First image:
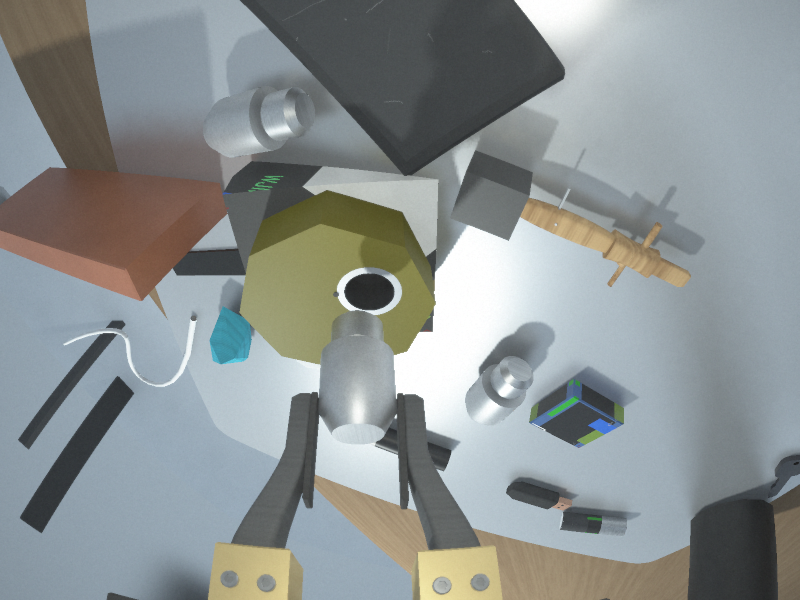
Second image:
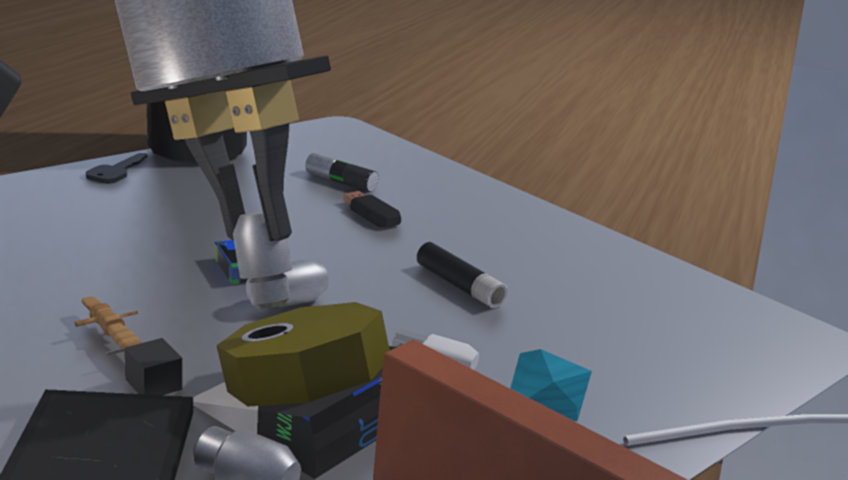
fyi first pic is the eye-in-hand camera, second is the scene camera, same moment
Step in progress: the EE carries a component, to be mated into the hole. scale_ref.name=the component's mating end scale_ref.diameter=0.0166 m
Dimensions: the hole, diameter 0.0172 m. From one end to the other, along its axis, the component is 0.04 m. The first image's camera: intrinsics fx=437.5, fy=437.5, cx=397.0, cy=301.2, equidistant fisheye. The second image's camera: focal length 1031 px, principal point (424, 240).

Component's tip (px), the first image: (357, 321)
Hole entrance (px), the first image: (369, 292)
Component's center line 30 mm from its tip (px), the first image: (357, 403)
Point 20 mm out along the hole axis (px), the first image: (368, 336)
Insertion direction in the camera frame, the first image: [-0.04, -0.69, 0.72]
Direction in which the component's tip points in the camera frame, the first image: [-0.06, -0.75, 0.66]
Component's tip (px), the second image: (271, 305)
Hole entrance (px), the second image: (267, 332)
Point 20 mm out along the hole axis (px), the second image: (257, 287)
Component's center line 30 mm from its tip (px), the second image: (260, 235)
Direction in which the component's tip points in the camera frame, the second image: [0.14, 0.98, 0.11]
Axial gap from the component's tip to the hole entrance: 11.4 mm
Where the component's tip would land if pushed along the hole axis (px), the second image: (277, 330)
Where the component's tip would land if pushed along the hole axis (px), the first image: (358, 297)
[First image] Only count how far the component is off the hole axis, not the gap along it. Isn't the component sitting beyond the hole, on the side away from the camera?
Yes
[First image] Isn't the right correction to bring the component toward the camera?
Yes
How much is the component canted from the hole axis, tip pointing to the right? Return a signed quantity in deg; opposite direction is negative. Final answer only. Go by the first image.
-2
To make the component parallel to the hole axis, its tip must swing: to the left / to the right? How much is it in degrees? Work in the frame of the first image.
Right, 2°
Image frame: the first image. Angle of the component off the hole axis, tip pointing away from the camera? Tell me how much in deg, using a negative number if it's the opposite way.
-5
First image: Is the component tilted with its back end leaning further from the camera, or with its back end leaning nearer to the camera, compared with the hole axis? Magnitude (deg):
Further, 5°
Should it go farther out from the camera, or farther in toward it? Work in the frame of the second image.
Farther out from the camera, 1.7 mm.
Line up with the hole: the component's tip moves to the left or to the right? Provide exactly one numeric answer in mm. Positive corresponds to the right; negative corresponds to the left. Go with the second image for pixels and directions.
-4.2
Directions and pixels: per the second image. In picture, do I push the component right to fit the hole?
No
